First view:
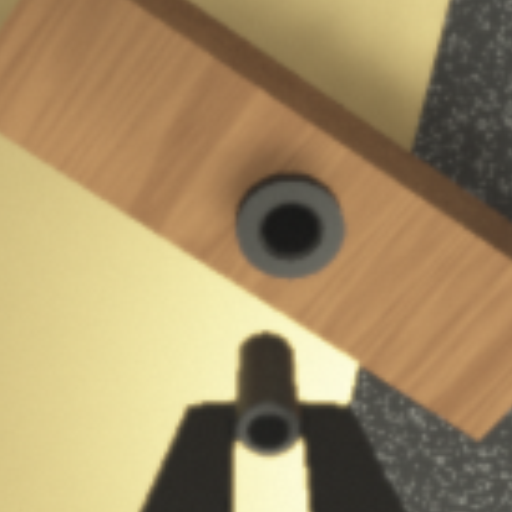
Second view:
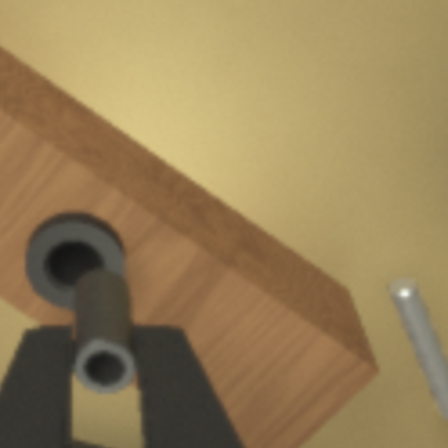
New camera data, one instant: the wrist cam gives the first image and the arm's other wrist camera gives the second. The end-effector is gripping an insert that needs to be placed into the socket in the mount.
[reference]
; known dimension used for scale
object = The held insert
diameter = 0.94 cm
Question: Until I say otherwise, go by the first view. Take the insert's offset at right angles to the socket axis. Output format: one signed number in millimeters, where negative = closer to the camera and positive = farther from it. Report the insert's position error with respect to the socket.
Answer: 9.4
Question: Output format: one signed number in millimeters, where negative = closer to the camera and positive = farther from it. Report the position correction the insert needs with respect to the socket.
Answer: -9.4
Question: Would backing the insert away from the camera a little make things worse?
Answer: Yes
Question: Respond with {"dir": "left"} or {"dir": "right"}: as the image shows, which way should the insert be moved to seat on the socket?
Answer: {"dir": "right"}
